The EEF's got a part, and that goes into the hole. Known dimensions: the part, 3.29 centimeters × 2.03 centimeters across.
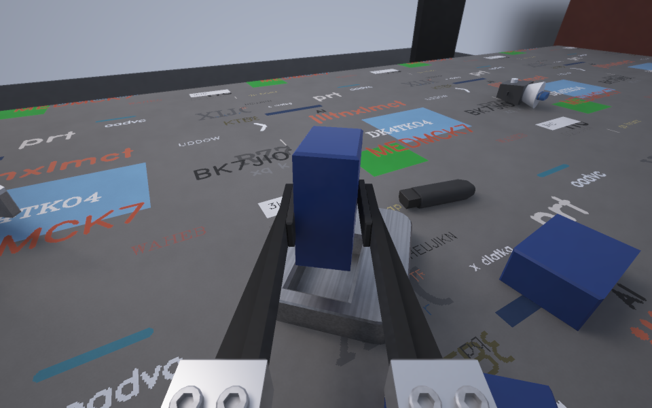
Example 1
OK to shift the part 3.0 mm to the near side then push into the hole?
No. That move goes the wrong way. Tilt the part's upper end 6 degrees to the near side, pivoting on its leading end. Twist it 7 degrees clockwise, as seen from its upper end. Shift the part 3.0 mm to the far side. Then slide it straight in.

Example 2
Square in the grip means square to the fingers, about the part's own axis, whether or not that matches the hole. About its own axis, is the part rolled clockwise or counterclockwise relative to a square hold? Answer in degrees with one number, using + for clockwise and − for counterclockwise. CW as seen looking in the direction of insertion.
8

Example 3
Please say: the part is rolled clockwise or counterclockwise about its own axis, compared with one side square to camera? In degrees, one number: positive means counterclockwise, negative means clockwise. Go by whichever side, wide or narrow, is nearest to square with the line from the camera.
-7
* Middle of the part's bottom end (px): (328, 243)
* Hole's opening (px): (329, 259)
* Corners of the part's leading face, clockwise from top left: (313, 221), (353, 225), (347, 271), (298, 265)
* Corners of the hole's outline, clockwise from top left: (314, 228), (364, 237), (348, 299), (287, 286)
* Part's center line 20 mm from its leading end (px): (330, 201)
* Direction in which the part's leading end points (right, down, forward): [-0.03, 0.87, 0.48]
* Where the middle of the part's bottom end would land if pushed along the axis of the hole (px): (328, 264)
